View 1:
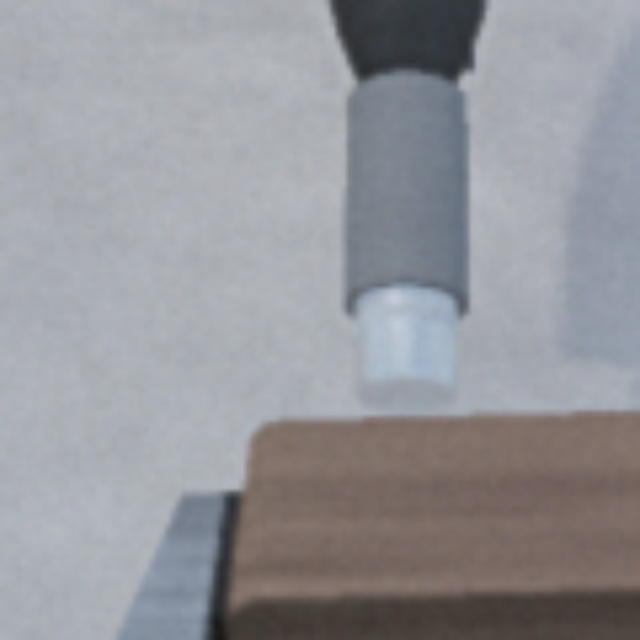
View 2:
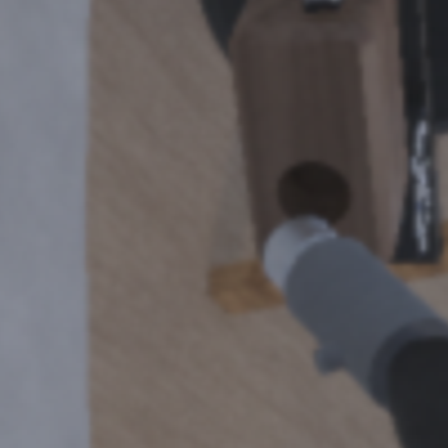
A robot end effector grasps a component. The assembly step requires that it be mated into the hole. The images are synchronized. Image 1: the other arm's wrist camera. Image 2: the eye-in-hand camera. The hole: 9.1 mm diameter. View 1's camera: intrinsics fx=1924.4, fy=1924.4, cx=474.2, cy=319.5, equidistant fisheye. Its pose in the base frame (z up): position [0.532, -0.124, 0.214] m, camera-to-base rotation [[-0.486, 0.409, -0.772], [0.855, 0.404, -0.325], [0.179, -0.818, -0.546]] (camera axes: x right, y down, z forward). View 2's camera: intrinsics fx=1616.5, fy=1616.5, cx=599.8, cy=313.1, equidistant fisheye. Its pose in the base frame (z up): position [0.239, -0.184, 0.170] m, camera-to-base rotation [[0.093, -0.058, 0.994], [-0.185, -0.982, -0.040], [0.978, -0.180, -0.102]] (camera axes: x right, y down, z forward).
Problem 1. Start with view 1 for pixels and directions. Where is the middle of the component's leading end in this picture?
(405, 396)
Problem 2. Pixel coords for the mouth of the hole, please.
(403, 494)
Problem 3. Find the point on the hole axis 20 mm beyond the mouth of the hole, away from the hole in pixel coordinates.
(405, 348)
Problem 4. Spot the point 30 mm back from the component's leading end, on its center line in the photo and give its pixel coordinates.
(407, 83)
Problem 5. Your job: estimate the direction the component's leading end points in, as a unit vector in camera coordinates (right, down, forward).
[0.01, 0.92, -0.39]
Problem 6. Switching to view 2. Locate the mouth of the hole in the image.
(313, 195)
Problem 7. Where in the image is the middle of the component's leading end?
(297, 251)
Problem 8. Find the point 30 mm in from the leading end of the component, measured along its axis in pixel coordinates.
(426, 376)
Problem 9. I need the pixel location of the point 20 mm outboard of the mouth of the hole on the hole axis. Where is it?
(288, 285)
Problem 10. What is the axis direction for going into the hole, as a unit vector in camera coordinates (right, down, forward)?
[-0.01, -0.55, 0.83]
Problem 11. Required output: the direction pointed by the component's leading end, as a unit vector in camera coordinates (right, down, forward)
[-0.56, -0.44, 0.70]
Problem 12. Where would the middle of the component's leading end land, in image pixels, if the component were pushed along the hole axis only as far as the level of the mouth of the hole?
(313, 194)
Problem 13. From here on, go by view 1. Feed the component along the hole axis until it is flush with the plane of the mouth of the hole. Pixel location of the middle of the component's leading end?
(404, 494)
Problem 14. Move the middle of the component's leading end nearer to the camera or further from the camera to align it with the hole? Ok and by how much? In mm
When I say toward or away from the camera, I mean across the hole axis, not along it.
0.0 mm
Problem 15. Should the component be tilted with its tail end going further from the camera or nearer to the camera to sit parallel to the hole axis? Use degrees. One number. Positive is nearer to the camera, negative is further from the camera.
-33
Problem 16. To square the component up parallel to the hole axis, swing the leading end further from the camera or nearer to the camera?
nearer
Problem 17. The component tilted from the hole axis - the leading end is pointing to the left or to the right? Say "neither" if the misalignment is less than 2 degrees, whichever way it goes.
neither
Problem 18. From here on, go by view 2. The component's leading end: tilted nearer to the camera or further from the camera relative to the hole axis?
further
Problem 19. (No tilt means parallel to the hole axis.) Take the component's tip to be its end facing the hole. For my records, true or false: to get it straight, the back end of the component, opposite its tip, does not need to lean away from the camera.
False
